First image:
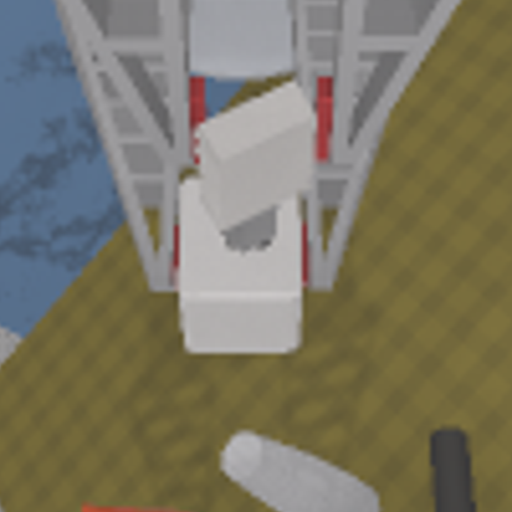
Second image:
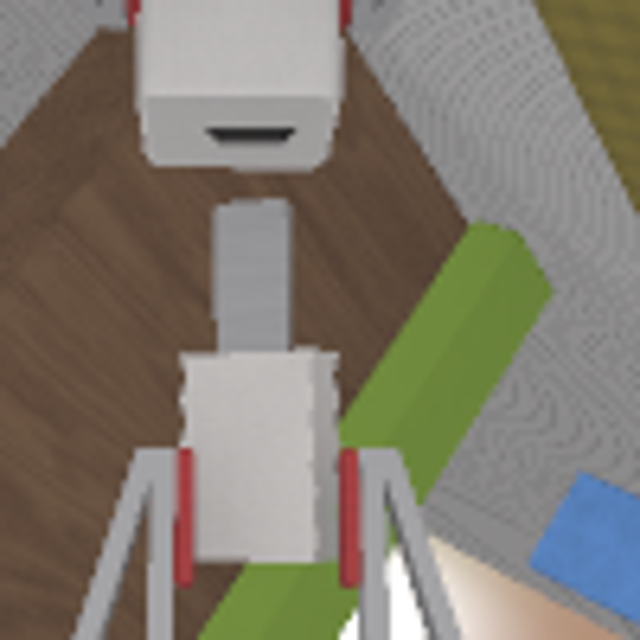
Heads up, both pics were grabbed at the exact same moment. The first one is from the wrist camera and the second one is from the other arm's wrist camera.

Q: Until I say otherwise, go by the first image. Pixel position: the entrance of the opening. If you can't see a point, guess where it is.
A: (248, 235)

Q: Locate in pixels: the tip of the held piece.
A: (253, 237)

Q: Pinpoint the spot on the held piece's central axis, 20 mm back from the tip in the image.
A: (255, 185)

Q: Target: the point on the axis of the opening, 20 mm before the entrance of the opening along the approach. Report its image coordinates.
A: (247, 173)

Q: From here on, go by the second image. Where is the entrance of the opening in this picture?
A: (251, 136)

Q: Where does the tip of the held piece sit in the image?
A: (257, 203)

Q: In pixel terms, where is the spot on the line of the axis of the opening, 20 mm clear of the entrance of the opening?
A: (250, 305)

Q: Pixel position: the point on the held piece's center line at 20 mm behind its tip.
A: (259, 376)

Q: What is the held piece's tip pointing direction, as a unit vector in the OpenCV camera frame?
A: [-0.01, -0.97, 0.24]

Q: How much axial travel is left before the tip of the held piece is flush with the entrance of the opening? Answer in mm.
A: 6.8 mm

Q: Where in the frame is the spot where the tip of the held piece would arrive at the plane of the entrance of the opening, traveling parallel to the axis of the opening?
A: (257, 149)

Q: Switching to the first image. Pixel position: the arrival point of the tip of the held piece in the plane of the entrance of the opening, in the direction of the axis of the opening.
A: (253, 256)

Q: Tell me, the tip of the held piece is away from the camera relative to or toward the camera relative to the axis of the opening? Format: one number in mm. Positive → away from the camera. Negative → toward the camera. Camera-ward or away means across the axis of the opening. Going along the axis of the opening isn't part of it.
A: -4.5

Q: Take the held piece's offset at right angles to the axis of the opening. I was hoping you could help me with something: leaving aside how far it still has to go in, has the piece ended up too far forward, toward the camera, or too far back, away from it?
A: forward

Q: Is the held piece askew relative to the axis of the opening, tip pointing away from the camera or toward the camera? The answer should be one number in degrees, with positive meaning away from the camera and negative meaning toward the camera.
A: 6

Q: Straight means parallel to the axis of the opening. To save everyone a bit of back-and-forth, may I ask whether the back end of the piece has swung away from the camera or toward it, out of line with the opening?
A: Toward

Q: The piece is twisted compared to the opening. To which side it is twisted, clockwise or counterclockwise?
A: Counterclockwise

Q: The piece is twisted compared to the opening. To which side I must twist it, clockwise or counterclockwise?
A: Clockwise
